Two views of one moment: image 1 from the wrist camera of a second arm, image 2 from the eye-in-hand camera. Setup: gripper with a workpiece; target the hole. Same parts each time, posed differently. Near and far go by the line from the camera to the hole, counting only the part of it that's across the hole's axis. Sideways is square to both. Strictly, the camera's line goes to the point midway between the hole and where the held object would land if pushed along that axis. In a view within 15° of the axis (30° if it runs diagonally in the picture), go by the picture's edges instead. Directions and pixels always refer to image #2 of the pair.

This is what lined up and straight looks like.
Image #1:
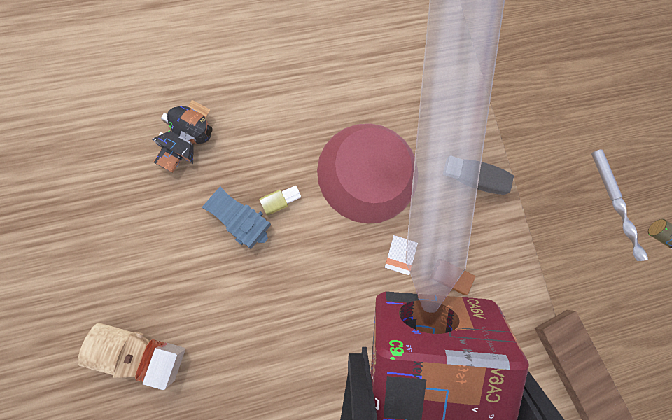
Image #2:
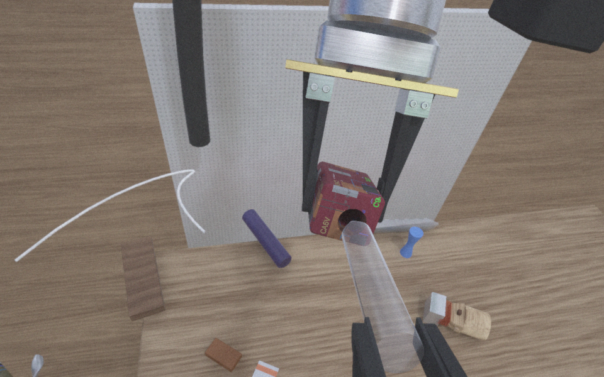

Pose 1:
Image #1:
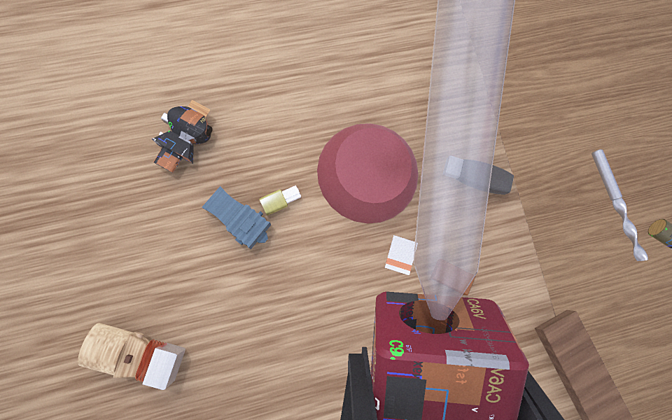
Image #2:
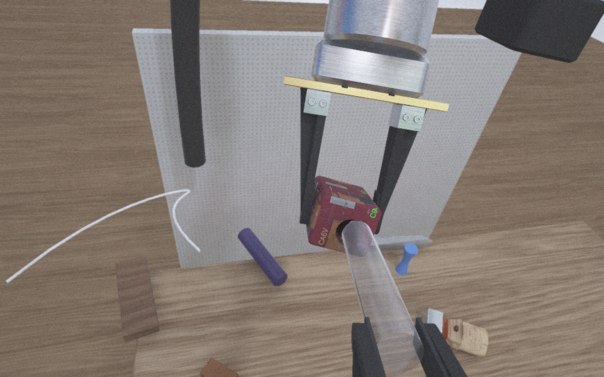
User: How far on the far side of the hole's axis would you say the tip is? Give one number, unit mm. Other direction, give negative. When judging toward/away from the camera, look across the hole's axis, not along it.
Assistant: -8.0
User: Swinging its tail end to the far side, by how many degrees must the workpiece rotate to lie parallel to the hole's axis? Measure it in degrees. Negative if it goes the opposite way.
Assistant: -3
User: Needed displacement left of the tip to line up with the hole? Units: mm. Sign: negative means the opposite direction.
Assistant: 4.7
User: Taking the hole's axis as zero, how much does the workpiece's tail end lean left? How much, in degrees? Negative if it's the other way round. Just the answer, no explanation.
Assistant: 3
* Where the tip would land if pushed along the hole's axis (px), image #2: (351,221)
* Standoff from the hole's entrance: 5.8 mm
